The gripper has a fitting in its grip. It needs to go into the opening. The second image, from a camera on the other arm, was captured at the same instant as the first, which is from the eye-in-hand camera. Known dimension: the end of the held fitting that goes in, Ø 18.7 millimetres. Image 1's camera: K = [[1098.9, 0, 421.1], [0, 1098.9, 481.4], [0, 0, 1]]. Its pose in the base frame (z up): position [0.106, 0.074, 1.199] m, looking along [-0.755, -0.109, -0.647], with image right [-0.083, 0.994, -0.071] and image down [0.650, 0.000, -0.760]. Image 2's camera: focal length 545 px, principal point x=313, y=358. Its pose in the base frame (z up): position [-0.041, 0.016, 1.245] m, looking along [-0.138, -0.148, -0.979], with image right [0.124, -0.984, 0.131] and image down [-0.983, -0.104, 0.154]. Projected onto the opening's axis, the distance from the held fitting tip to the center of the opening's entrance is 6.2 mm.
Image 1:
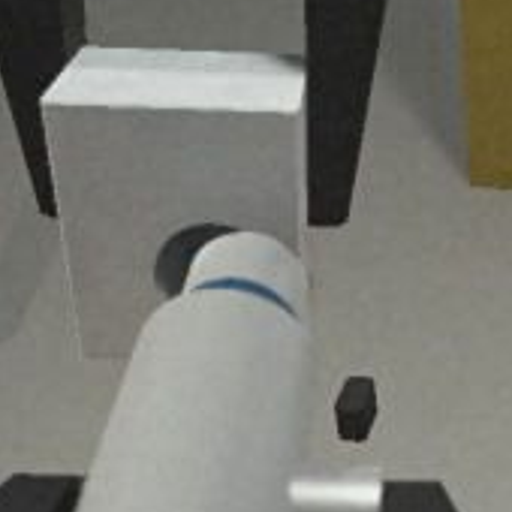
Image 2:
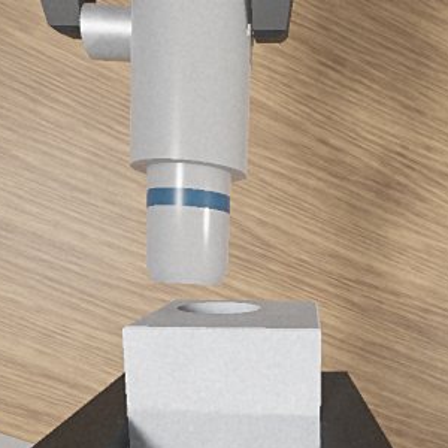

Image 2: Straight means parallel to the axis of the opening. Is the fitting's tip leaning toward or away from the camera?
It's leaning toward the camera.
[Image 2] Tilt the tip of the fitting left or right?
Right
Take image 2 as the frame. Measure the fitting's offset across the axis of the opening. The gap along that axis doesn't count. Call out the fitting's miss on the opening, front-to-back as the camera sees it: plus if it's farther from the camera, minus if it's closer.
-3 mm
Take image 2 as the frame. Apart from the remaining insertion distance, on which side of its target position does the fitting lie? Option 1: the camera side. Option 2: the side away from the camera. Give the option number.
1
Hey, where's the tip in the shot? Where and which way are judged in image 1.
x=252, y=274
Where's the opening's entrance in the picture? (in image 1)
x=215, y=281
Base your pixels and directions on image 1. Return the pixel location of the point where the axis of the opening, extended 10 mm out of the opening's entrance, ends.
x=207, y=308
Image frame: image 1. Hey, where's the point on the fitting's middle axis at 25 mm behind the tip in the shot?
x=229, y=366
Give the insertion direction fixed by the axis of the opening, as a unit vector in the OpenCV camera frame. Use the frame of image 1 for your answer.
[-0.03, -0.59, 0.81]
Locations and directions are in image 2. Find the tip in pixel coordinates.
x=187, y=283
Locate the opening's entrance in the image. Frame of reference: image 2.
x=219, y=307
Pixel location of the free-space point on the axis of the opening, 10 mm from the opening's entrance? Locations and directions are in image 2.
x=218, y=266
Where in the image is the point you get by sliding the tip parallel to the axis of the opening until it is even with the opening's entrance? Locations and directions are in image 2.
x=188, y=309
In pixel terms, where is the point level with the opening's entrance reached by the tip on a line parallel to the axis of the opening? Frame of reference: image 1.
x=255, y=258
